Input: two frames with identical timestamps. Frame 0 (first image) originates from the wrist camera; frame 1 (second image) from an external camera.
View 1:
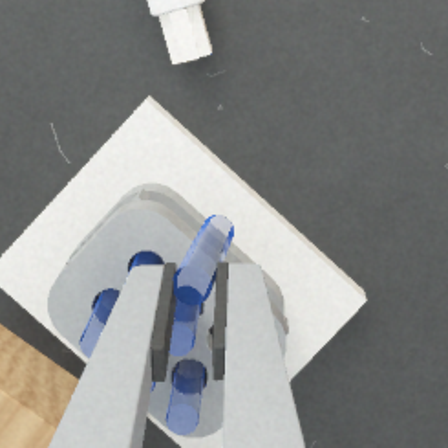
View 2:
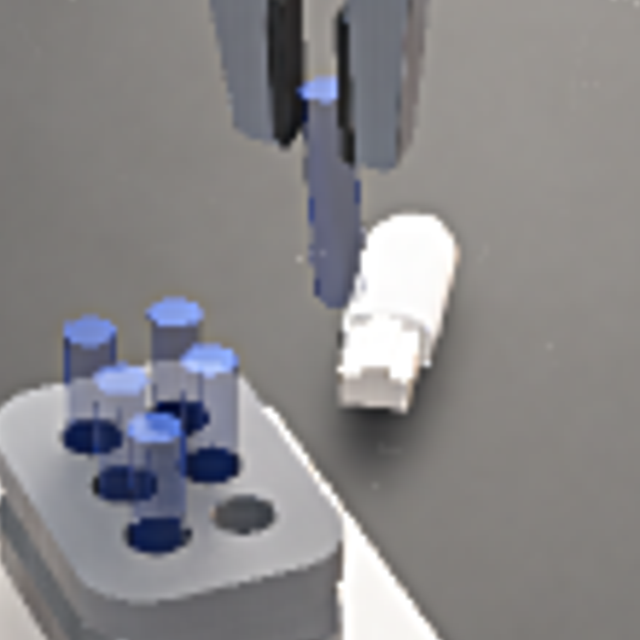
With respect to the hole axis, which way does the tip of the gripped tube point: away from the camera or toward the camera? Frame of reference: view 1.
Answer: away

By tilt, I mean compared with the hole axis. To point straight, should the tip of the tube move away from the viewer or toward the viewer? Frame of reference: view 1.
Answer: toward

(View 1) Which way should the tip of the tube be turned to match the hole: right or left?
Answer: Left

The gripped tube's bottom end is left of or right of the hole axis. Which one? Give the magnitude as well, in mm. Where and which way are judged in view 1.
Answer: left, 5 mm

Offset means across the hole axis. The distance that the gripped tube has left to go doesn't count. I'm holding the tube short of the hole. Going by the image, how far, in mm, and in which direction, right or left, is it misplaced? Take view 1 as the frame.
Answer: 5 mm, left

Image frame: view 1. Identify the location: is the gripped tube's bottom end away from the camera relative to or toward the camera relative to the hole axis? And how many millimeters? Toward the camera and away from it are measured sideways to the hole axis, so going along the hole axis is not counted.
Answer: toward, 36 mm

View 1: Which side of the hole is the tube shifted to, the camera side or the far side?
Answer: The camera side, 36 mm.
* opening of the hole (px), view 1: x=225, y=339
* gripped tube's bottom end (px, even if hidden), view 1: x=218, y=229
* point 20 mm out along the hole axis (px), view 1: x=221, y=379
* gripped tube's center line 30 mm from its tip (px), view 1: x=196, y=275
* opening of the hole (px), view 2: x=243, y=514
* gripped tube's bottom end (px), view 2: x=340, y=296
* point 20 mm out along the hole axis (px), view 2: x=243, y=405
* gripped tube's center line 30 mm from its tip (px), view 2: x=329, y=122
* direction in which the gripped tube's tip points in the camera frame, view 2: [0.08, 0.81, 0.58]
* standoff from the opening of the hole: 18 mm
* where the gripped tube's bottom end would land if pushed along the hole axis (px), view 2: x=339, y=393
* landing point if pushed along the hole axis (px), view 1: x=222, y=205

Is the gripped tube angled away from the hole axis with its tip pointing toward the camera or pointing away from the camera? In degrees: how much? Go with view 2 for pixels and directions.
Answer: toward, 4°
